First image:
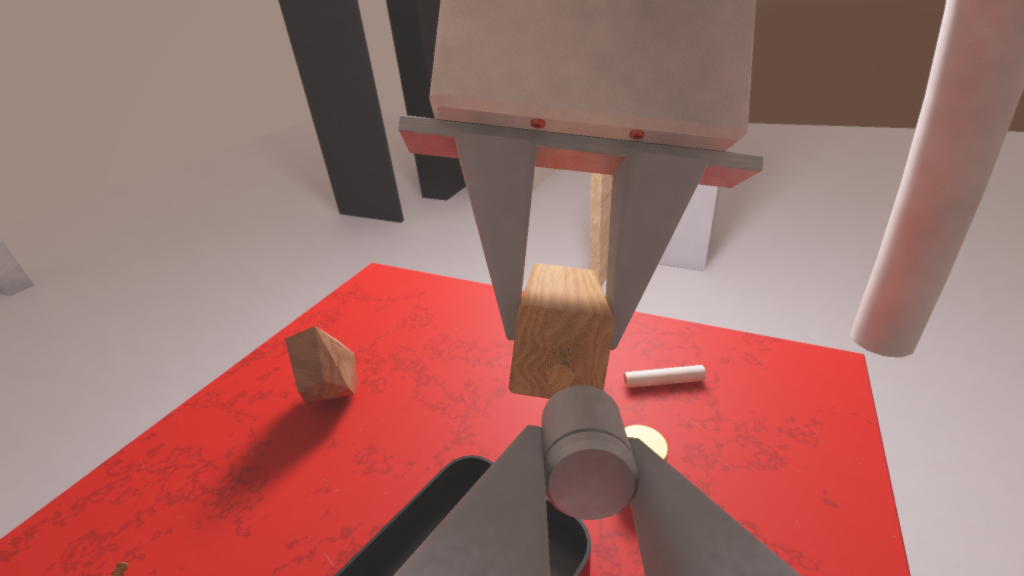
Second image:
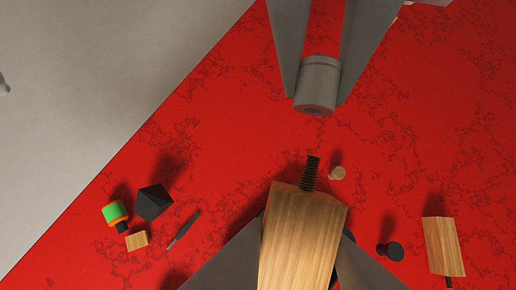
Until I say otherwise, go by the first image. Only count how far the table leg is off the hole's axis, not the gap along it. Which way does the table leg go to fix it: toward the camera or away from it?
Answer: Away from the camera, 1.1 mm.
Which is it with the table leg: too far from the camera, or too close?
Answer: Too close to the camera, 1.1 mm.
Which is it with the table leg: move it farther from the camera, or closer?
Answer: Move it farther from the camera, 1.1 mm.
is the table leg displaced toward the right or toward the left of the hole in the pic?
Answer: toward the left
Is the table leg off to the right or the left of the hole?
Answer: It's off to the left.
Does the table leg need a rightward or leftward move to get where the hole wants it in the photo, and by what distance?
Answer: Rightward, 4.0 mm
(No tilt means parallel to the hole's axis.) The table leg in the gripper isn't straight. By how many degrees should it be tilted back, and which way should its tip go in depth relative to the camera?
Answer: 5°, tip away from the camera
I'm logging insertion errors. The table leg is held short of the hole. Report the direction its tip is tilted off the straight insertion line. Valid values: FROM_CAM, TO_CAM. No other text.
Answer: TO_CAM
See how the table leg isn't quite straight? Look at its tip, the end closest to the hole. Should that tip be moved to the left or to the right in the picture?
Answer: Right
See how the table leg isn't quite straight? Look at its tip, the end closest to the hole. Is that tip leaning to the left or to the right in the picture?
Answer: Left
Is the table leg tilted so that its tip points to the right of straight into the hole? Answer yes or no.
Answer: no
